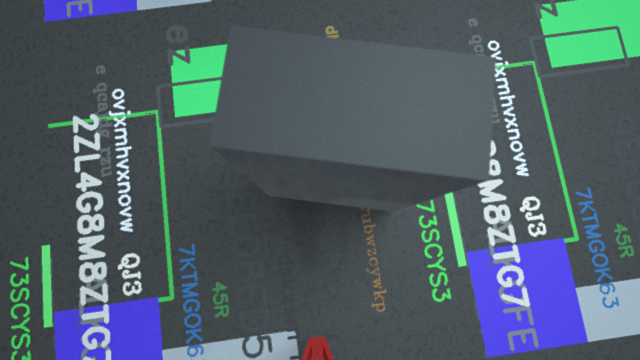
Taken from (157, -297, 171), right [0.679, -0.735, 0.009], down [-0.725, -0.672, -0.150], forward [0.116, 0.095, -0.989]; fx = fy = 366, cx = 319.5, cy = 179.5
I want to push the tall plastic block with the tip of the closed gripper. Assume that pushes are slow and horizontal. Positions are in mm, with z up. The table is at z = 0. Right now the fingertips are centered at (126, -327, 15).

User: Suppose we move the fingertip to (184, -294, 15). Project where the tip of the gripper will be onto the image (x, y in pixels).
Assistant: (352, 182)

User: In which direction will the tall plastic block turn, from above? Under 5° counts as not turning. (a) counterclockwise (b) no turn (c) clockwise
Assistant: a

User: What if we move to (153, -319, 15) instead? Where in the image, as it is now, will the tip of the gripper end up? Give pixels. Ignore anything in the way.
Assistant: (348, 279)
